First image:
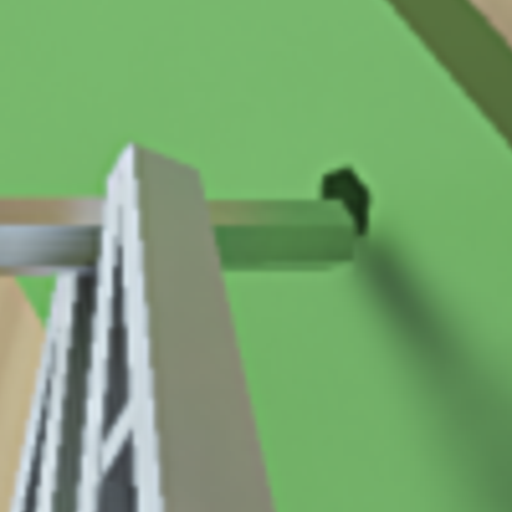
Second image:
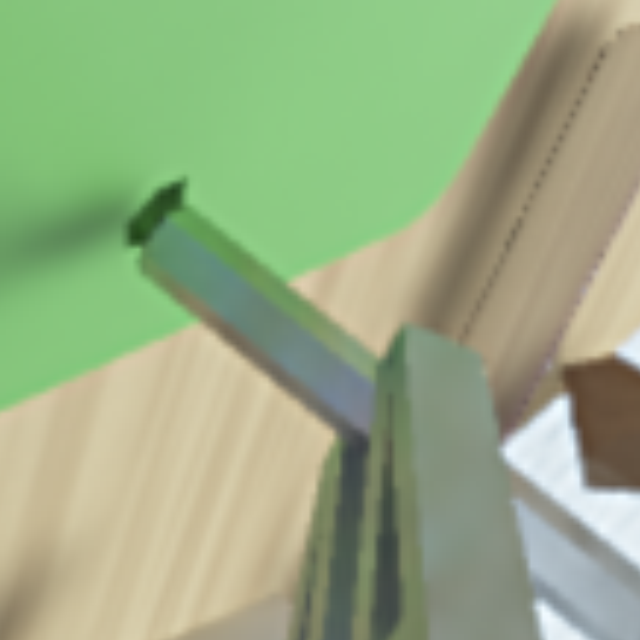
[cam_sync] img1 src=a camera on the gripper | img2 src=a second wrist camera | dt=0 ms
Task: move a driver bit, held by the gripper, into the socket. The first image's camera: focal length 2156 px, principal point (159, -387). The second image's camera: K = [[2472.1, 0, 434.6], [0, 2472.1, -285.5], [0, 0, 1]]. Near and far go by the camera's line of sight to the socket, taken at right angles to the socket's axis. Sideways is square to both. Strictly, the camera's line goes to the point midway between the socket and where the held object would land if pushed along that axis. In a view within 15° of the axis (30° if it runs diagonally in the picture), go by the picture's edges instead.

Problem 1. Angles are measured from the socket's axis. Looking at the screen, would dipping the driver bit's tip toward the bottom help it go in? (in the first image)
No

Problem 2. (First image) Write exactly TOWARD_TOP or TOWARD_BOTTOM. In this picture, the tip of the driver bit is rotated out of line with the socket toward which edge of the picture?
TOWARD_BOTTOM

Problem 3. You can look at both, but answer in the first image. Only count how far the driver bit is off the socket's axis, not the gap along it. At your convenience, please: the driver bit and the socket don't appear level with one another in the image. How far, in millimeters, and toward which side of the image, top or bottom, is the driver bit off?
Toward the bottom, 2.0 mm

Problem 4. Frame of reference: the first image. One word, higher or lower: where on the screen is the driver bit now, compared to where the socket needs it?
lower

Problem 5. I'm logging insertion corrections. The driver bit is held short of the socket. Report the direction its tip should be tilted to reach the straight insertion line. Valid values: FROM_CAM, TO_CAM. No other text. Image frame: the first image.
FROM_CAM

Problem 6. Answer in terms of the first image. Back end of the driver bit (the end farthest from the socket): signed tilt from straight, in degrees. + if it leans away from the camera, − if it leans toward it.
4°

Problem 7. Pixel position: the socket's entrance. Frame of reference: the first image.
(343, 204)

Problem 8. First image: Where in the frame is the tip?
(337, 235)

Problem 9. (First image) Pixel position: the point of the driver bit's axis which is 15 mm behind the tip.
(164, 235)

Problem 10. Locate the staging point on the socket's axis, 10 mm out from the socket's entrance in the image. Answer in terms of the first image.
(239, 212)

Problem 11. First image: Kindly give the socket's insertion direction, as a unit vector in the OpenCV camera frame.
[0.75, 0.13, 0.65]

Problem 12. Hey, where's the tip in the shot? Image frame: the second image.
(160, 235)

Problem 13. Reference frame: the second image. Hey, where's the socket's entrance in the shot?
(156, 214)

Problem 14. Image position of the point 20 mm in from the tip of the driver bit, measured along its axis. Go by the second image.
(429, 453)

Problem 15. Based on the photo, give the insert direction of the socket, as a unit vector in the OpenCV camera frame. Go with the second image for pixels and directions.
[-0.73, -0.55, 0.41]

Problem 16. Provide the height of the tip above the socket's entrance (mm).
1.9

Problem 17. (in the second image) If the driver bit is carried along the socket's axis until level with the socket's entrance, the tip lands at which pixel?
(138, 214)

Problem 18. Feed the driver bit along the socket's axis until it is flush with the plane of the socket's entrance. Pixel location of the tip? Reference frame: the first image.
(356, 233)
